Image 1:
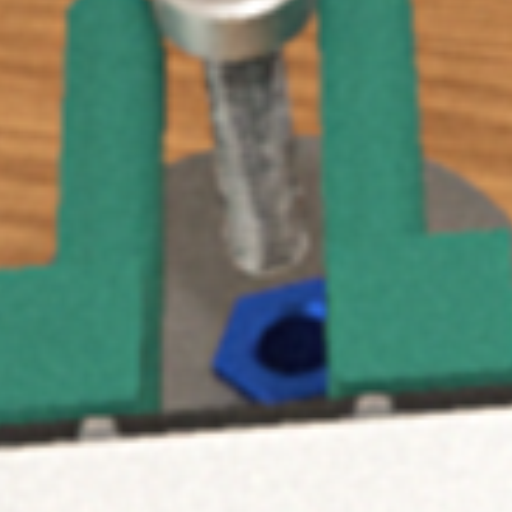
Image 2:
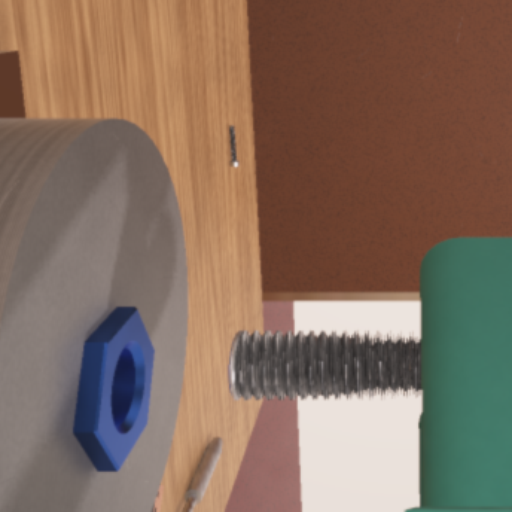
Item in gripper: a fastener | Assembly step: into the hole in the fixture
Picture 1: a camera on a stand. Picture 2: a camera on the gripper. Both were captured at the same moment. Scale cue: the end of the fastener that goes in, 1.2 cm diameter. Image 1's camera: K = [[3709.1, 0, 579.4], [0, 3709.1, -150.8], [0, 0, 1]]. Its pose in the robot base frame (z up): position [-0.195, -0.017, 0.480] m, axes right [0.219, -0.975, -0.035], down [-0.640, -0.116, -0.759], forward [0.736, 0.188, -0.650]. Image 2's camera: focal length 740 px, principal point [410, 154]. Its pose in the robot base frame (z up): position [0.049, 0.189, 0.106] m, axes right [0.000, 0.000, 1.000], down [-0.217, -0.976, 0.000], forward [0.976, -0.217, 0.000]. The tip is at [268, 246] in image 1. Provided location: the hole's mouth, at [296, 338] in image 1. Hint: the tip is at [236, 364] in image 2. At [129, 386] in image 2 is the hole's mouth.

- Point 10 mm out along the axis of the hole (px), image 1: [291, 293]
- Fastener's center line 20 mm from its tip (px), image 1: [255, 152]
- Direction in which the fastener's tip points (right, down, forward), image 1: [0.03, 0.76, 0.65]
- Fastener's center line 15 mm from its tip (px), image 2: [323, 364]
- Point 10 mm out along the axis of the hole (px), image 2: [187, 386]
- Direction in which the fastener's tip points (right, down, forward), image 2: [-1.00, 0.00, 0.00]
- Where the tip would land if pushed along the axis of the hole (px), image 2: [130, 364]
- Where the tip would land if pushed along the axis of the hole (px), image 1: [278, 328]

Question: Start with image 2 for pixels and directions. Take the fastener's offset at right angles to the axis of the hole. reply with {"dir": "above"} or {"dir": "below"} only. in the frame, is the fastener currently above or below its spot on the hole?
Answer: {"dir": "above"}

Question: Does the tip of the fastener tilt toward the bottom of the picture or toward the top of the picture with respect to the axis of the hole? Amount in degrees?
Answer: 0 degrees

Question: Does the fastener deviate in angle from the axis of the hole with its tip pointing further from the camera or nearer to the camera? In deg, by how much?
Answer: 0 degrees

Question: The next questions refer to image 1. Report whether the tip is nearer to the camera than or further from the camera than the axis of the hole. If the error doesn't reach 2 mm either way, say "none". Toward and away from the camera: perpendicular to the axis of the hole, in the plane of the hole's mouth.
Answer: Further
